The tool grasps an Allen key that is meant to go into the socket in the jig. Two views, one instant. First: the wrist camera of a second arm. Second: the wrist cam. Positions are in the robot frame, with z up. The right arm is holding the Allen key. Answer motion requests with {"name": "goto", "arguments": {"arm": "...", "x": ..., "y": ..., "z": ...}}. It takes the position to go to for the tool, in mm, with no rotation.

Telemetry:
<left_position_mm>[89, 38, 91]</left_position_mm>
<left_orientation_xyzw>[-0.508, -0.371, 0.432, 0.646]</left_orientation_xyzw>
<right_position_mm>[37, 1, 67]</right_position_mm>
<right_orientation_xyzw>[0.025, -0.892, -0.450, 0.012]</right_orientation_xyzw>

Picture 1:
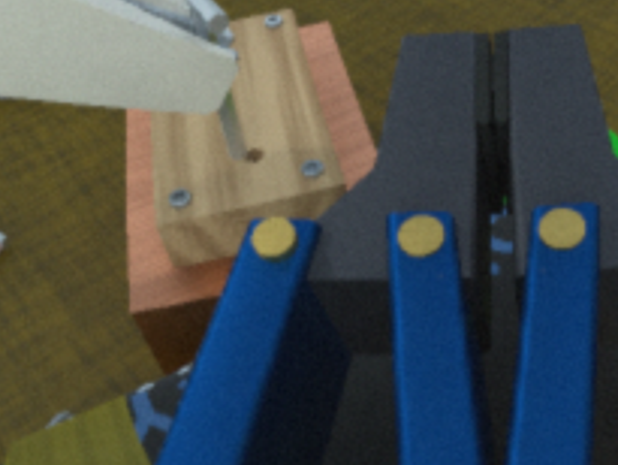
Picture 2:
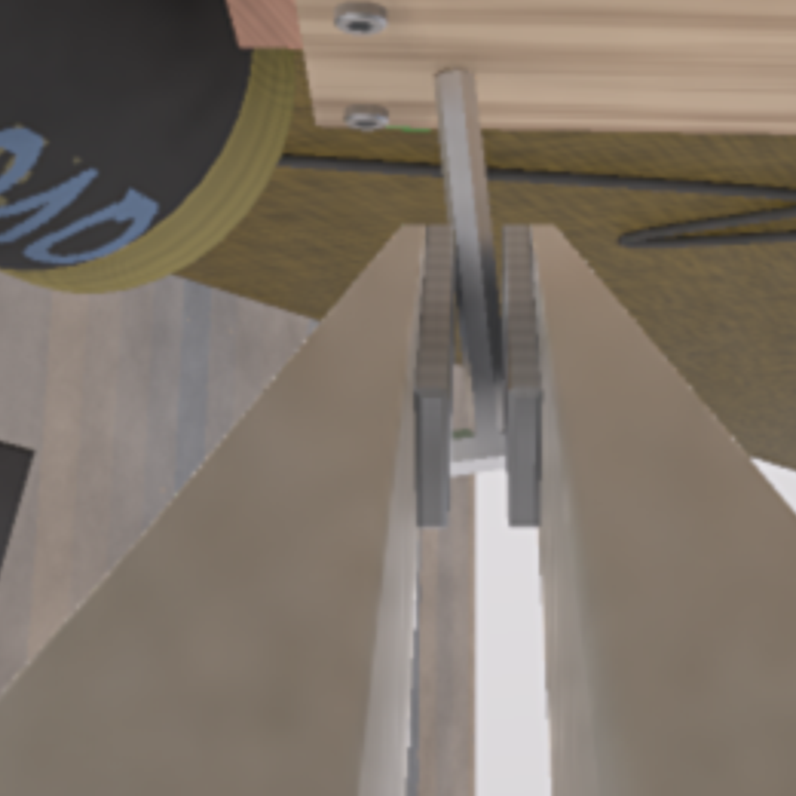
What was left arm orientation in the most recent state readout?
[-0.508, -0.371, 0.432, 0.646]

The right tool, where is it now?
[37, 1, 67]
